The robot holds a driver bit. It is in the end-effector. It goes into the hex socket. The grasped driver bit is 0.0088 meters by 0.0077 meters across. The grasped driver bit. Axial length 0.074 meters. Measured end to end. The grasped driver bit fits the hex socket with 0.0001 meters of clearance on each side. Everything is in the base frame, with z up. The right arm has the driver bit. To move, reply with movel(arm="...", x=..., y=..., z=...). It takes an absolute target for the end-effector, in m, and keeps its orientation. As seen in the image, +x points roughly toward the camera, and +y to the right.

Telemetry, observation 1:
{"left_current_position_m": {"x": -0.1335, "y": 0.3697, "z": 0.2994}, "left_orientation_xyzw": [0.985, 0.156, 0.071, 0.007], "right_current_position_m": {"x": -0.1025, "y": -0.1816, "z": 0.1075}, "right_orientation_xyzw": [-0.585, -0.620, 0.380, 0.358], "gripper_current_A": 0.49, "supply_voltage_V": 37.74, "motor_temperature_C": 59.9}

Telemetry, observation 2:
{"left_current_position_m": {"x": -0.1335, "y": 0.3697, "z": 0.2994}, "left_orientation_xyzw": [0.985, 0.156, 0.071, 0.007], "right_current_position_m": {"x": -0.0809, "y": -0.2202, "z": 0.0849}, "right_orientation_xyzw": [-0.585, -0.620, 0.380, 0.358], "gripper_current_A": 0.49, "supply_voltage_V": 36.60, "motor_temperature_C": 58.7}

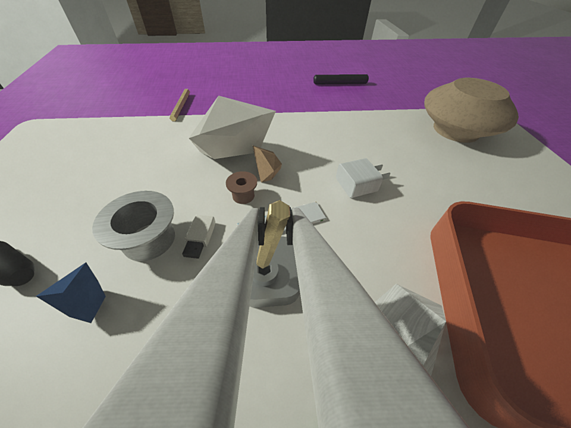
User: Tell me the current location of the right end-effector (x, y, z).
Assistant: {"x": -0.0809, "y": -0.2202, "z": 0.0849}
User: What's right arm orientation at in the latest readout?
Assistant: [-0.585, -0.620, 0.380, 0.358]
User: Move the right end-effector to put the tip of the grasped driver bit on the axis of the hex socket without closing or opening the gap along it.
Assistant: movel(arm="right", x=-0.0813, y=-0.2196, z=0.0849)
